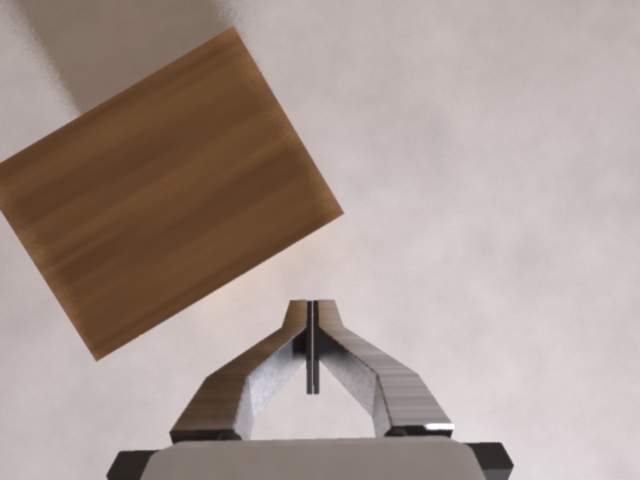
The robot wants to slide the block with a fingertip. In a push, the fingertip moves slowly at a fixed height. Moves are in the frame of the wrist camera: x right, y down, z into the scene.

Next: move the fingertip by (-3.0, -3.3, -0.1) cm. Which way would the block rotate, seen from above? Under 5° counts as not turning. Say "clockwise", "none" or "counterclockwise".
none

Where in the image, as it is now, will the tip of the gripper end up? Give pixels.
(234, 232)
